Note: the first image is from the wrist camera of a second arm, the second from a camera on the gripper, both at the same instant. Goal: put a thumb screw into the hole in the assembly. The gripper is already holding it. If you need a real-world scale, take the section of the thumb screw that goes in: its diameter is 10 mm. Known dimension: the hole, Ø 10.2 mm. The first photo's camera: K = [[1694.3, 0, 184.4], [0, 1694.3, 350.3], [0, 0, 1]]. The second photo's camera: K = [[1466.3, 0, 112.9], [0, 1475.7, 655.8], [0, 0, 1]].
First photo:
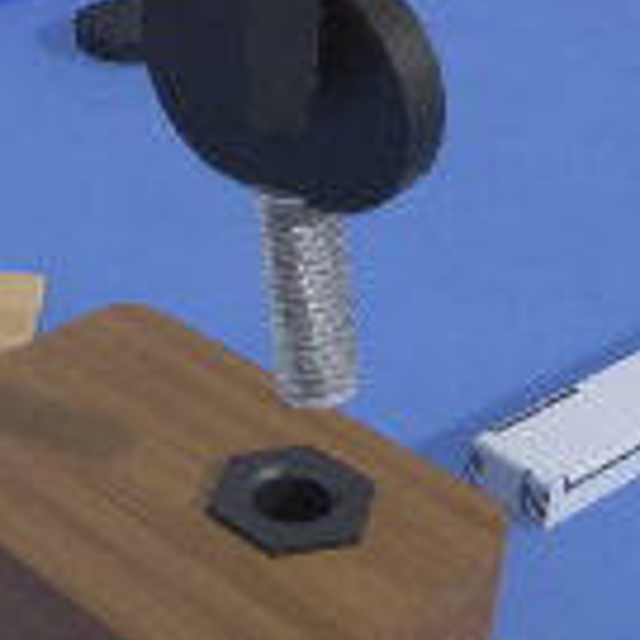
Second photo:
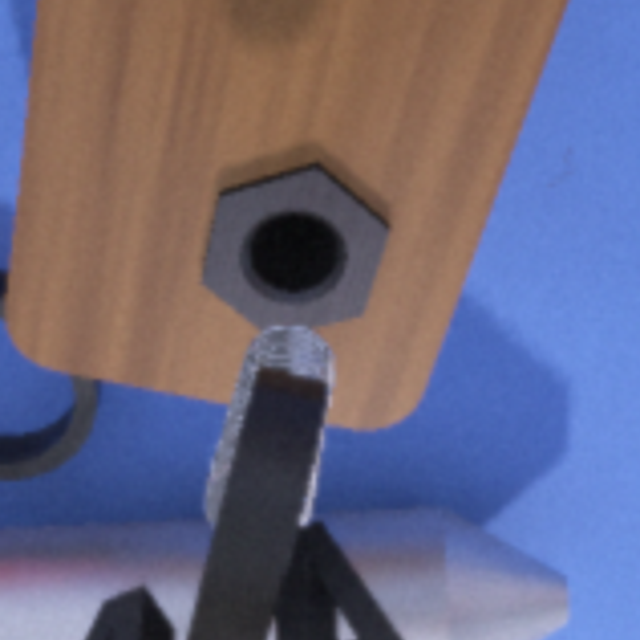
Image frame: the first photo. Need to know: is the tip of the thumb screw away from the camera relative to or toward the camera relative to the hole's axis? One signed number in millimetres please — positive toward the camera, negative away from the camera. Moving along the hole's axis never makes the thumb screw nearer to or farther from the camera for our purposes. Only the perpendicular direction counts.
+0.7
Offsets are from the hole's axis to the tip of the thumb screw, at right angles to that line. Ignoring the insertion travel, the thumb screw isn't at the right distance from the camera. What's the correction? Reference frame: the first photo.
Move it farther from the camera.
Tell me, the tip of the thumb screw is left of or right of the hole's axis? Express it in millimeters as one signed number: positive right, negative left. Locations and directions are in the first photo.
+2.2
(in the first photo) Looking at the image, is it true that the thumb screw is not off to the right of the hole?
No
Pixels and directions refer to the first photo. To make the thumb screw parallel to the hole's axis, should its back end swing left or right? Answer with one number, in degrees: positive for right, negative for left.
+8.5
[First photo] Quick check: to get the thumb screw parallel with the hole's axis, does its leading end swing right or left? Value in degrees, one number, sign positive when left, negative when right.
+8.5
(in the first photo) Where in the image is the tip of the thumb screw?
(318,387)
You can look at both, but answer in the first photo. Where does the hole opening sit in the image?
(292,493)
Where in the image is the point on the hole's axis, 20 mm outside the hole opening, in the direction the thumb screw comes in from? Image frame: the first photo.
(301,361)
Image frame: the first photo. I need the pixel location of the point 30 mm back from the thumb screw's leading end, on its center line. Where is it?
(295,162)
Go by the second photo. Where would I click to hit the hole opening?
(293,258)
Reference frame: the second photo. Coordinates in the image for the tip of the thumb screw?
(289,364)
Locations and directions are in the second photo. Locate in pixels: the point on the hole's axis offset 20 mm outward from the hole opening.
(284,363)
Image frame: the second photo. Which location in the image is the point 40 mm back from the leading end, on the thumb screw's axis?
(236,587)
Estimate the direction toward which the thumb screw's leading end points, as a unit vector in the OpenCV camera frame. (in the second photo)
[0.20, -0.62, 0.75]
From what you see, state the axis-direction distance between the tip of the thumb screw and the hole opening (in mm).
17.0 mm
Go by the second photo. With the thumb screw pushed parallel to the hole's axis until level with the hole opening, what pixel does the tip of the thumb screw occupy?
(296,276)
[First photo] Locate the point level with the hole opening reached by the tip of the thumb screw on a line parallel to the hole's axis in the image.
(309,498)
